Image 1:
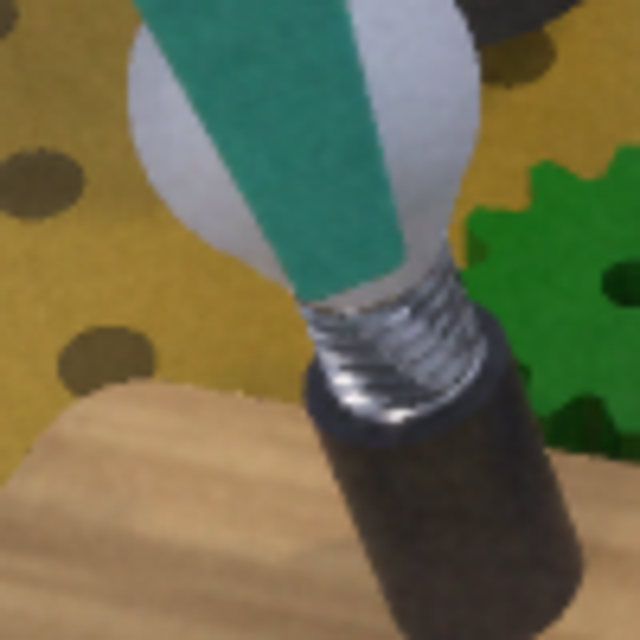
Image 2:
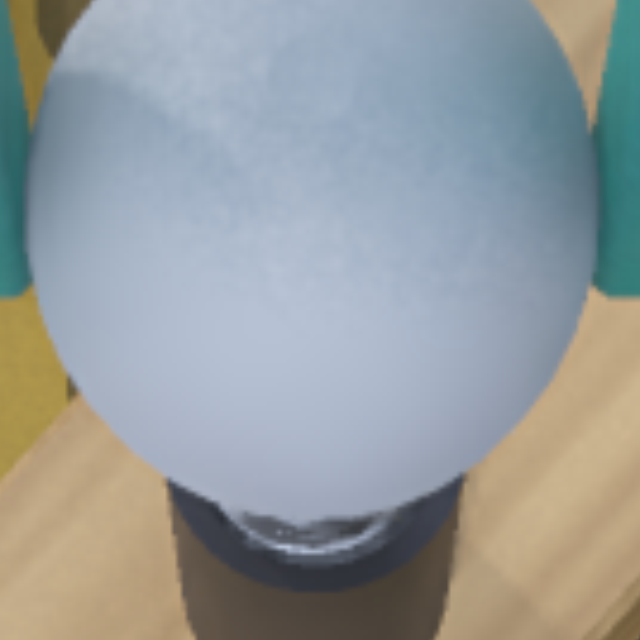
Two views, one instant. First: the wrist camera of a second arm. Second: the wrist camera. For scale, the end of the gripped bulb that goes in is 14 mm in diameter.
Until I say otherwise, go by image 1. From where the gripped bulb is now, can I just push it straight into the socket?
Yes. It's lined up and straight, so guide it straight in.
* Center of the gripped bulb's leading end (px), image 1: [409, 367]
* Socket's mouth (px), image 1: [405, 369]
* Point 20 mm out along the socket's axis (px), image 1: [339, 197]
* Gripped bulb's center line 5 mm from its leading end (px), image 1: [393, 325]
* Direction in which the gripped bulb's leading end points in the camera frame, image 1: [0.22, 0.67, 0.71]
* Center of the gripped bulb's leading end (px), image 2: [312, 444]
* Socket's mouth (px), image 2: [315, 438]
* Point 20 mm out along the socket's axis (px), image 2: [315, 302]
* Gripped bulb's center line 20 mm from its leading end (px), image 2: [312, 307]
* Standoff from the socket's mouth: 0.2 mm
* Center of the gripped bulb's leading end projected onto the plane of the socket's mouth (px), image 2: [312, 445]
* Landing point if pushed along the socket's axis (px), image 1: [409, 368]
